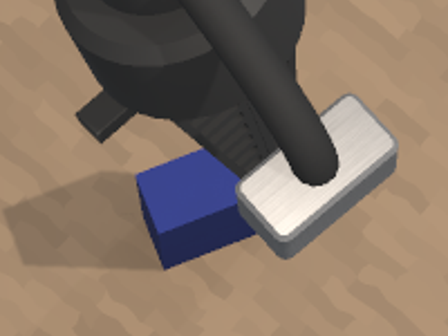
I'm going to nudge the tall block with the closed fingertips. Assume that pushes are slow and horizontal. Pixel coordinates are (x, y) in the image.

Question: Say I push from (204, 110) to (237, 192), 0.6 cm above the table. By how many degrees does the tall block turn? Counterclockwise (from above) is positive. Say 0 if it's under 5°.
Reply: -20
